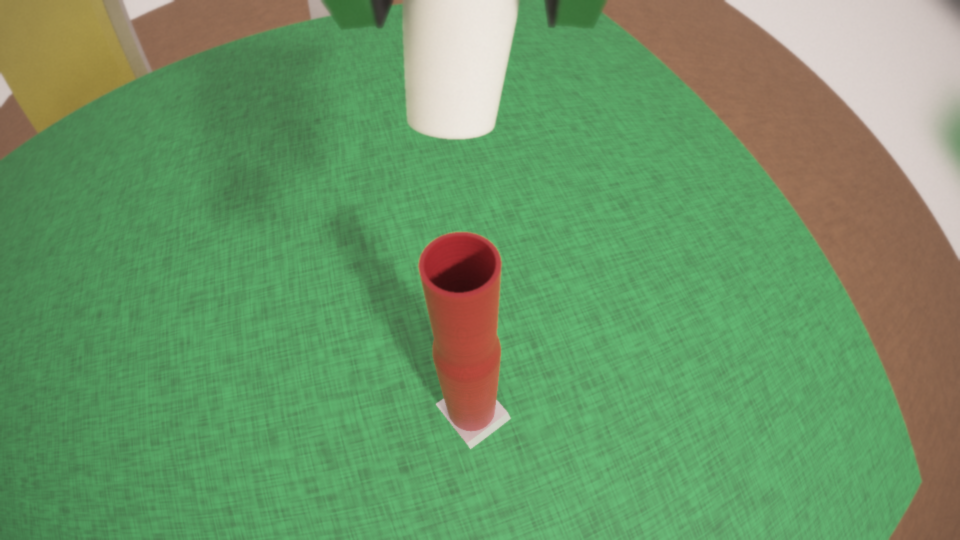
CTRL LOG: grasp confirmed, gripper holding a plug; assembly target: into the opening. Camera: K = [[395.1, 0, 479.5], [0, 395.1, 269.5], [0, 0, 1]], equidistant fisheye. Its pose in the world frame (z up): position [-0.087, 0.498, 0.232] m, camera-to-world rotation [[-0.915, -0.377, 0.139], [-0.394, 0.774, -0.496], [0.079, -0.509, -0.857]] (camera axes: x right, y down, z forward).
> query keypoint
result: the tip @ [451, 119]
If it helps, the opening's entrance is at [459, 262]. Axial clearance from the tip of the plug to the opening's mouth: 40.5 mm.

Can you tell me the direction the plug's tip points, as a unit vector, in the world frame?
[-0.08, 0.24, -0.97]

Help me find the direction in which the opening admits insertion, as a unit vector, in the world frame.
[-0.12, 0.07, -0.99]

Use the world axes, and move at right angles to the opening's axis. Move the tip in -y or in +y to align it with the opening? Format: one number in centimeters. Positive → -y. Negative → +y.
-0.1

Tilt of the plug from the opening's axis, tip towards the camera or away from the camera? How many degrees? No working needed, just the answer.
8 deg towards

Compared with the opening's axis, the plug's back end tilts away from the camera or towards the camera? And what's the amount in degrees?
8 deg away

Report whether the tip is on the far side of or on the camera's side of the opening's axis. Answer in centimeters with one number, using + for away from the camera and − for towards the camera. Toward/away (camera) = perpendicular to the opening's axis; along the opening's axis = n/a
0.1

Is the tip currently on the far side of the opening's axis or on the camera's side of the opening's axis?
far side

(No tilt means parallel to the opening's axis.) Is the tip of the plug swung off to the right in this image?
No.

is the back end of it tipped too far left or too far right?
right
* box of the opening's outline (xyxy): [423, 235, 496, 292]
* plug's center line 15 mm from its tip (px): [457, 39]
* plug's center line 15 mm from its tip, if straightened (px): [446, 42]
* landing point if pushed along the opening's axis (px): [460, 259]
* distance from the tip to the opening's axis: 0.1 cm
